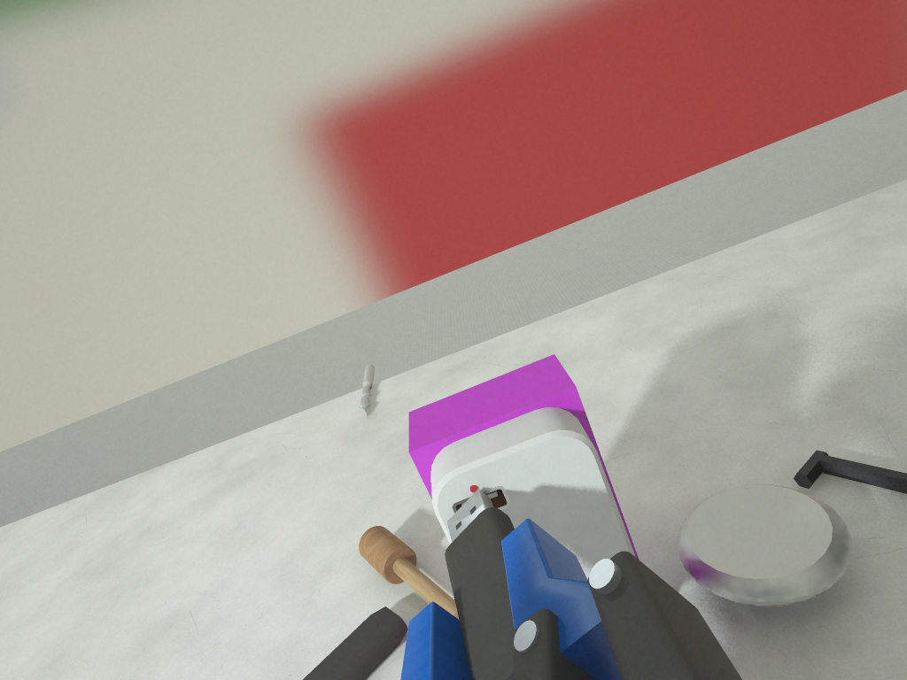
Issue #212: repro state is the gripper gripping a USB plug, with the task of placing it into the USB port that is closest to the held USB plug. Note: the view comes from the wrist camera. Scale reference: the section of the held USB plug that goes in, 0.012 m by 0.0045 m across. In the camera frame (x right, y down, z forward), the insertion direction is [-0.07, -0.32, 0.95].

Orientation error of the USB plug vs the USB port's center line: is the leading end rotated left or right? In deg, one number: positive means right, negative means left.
-5
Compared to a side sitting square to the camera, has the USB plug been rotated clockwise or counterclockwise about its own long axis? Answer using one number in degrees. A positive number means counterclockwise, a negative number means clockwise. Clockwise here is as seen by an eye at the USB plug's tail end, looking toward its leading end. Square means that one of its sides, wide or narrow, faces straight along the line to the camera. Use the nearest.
31
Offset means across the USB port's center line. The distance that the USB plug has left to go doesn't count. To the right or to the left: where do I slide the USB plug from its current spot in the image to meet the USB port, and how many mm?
To the right, 3.5 mm
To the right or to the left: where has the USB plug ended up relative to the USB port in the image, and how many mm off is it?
To the left, 3.5 mm
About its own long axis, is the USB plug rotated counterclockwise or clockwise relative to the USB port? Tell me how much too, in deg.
Counterclockwise, 25°
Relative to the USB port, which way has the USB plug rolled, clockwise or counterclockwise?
Counterclockwise
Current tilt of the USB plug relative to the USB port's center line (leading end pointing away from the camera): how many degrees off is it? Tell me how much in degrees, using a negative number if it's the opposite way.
2
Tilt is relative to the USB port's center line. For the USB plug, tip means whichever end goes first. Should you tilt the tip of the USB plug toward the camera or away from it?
toward
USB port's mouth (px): [481, 505]
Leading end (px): [468, 509]
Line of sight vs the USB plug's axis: 34°
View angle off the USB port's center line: 35°
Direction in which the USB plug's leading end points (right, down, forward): [-0.16, -0.28, 0.95]
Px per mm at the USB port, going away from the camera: 3.3
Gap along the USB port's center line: 0.0016 m
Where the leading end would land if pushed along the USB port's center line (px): [467, 506]
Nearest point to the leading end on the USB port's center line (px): [482, 508]
